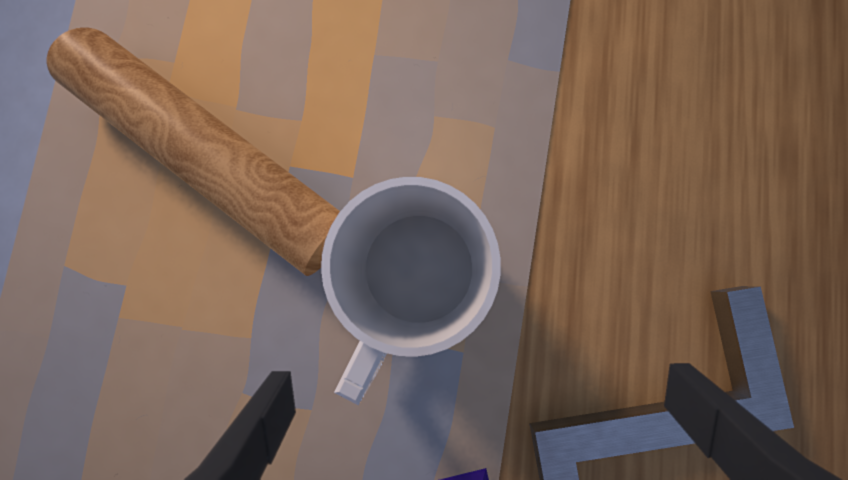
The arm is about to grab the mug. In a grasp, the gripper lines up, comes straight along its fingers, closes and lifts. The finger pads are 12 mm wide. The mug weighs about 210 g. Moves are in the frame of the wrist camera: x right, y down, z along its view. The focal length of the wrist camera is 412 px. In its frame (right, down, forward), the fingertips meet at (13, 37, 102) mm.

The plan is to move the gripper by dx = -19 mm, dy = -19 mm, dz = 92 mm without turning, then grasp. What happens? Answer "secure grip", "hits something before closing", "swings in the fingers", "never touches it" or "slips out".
secure grip
